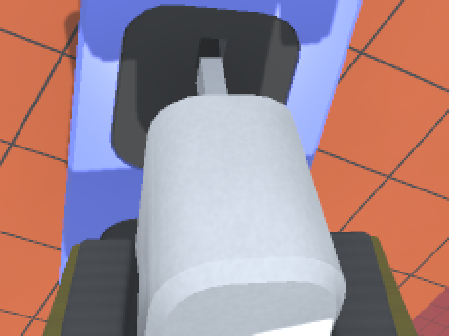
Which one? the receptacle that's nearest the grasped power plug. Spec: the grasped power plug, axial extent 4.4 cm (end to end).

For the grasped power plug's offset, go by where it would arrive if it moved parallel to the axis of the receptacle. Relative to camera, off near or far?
Far

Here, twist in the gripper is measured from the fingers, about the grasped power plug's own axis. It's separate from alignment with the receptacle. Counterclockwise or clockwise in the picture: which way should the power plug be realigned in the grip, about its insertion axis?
counterclockwise

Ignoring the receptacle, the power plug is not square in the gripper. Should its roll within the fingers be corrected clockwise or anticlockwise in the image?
Anticlockwise

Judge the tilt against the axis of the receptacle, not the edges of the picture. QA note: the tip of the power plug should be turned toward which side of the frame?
Right

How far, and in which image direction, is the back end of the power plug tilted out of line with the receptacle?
3° to the right

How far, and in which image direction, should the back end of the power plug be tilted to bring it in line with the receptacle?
3° to the left
